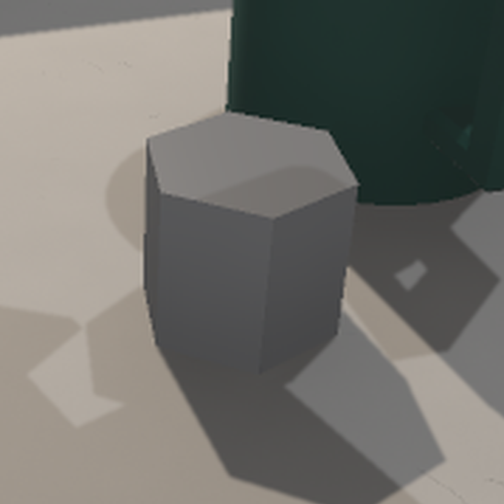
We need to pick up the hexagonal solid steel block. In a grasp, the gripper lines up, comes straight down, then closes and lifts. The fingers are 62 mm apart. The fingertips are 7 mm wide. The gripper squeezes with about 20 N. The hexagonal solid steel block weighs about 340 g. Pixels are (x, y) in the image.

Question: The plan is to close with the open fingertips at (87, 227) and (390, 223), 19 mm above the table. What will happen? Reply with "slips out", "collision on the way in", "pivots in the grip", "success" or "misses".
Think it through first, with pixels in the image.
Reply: Way in: clear.
The fingers overlap it by 16 mm from their tips.
Width at the pads: 37 mm
Once gripped, the pads press on it head-on.
Weight: about 340 g
Center of mass: (243, 237), 2 mm horizontally from the middle of where it's gripped
The pads can hold that.
Answer: success
